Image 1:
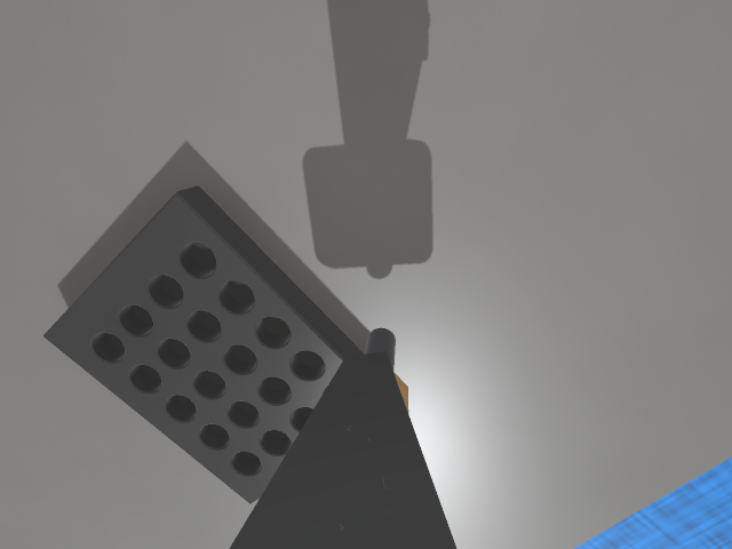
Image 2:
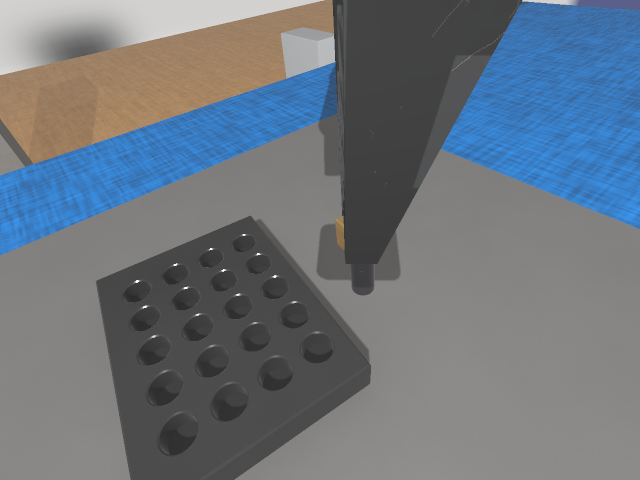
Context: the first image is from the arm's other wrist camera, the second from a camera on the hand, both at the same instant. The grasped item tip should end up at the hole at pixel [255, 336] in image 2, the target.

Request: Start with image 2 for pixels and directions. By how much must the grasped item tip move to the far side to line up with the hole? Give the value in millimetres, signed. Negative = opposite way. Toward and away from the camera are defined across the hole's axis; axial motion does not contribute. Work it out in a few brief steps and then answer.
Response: Image 2: tip at (362, 286), hole at (255, 336)
Image 1: tip at (381, 340), hole at (274, 391)
Let g be the gap along the axis, d the offset away from image 2's camera, and s the offset to the right in image 2
s ≈ 42.9 mm
In image 2 it looks 1.0 mm out along the axis: 0.56 g + 0.79 d - 0.24 s = 1.0
In image 1 it looks -26.0 mm out along the axis: 0.65 g - 0.57 d - 0.51 s = -26.0
Solving: g = 3.8 mm, d = 11.6 mm
Final answer: -11.6
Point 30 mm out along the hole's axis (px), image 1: (243, 459)
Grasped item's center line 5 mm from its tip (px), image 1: (380, 348)
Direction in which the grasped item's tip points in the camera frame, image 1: [0.10, -0.35, 0.93]
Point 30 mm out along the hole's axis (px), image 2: (235, 284)
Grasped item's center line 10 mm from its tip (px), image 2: (362, 269)
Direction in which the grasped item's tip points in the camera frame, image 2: [0.11, 0.72, 0.68]
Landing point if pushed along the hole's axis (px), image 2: (362, 292)
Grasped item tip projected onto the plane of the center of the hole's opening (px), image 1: (382, 334)
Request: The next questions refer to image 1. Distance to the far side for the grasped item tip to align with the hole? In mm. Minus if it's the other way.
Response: +33.1
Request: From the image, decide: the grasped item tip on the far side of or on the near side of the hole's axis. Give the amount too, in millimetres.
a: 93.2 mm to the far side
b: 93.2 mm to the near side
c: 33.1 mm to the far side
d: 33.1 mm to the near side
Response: d
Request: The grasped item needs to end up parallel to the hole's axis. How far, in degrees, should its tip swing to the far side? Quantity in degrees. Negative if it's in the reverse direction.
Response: +1
